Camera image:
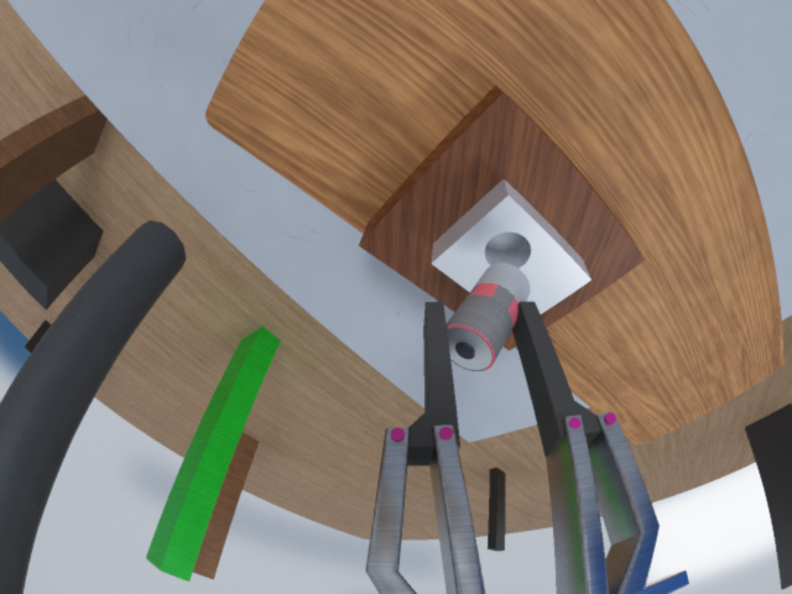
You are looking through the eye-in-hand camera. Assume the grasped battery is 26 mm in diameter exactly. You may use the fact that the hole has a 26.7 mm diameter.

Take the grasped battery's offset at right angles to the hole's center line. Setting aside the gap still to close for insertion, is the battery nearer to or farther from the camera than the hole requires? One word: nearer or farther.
farther
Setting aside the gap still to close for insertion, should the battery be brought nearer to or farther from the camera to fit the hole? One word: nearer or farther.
nearer
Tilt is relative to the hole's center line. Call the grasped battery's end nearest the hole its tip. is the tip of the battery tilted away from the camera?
yes
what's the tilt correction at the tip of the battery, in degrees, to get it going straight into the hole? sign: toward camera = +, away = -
+9°
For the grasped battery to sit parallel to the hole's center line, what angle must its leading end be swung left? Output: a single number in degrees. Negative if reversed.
24
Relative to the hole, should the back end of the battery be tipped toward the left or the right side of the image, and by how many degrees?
Toward the right side, 24 degrees
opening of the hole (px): [508, 252]
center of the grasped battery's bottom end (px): [506, 284]
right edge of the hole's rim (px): [531, 248]
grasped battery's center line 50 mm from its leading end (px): [465, 349]
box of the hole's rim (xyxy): [484, 232, 531, 271]
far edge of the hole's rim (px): [511, 270]
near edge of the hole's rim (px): [504, 232]
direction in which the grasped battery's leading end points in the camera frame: [0.55, -0.56, 0.62]
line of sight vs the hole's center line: 36°
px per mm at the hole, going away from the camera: 1.5
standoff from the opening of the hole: 24.9 mm
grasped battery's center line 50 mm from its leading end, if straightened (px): [516, 362]
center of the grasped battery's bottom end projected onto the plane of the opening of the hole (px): [502, 256]
